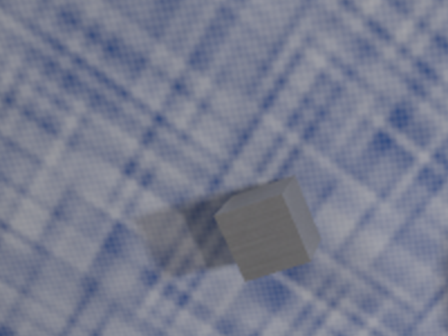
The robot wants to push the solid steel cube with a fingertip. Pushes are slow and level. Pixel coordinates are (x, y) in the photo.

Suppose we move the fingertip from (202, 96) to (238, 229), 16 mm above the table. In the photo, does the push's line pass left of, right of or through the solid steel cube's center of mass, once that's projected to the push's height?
Left of it

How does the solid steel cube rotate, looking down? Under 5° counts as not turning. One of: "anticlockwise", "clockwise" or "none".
anticlockwise
